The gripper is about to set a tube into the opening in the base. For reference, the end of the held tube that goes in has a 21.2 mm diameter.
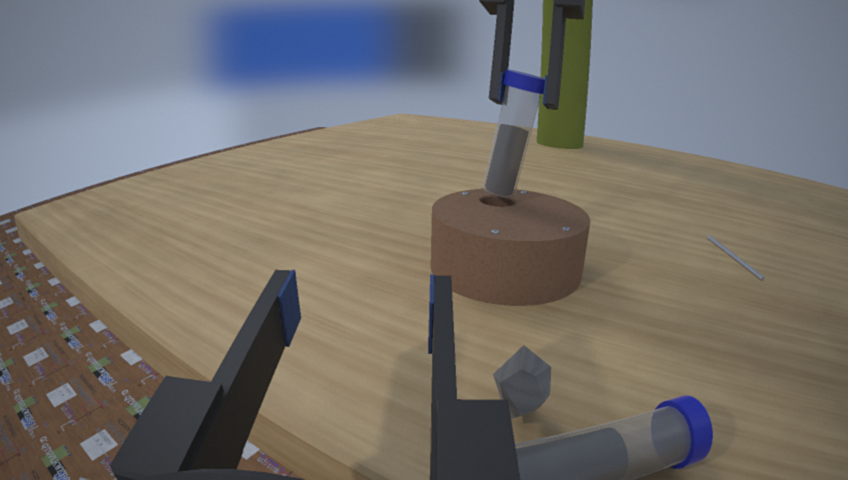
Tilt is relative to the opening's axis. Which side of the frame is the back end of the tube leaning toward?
Right
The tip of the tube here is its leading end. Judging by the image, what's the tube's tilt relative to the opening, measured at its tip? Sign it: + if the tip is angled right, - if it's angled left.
-10°
